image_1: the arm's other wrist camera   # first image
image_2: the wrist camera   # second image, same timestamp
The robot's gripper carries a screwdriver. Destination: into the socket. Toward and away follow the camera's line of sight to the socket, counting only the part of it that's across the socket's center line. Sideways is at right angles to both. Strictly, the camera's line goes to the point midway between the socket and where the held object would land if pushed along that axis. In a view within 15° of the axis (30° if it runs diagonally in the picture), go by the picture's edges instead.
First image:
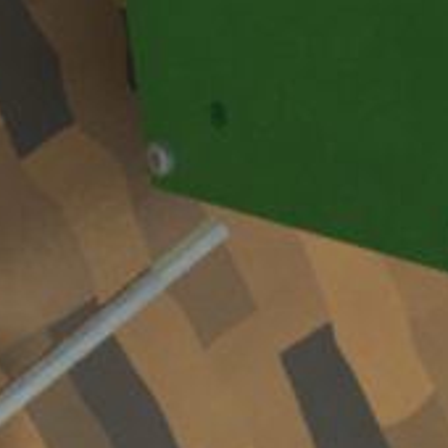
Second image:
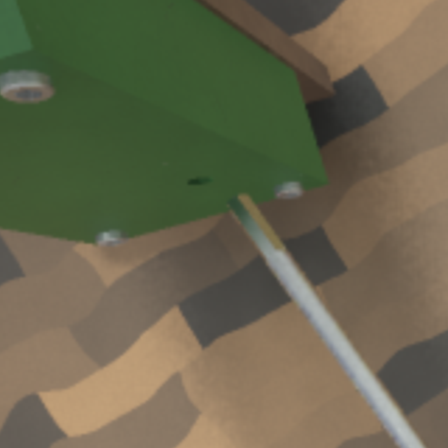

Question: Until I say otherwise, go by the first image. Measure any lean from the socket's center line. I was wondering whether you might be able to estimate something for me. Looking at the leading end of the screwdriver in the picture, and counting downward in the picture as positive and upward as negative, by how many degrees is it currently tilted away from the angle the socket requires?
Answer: -21°
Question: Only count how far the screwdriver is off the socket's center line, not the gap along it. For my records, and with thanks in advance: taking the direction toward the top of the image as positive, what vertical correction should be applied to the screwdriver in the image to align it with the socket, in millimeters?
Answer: +13.4 mm
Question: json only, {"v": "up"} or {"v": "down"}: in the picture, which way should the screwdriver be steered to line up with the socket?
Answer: {"v": "up"}
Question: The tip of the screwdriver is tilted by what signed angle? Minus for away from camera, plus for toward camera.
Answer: +3°
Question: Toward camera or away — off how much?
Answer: 8.2 mm toward the camera.
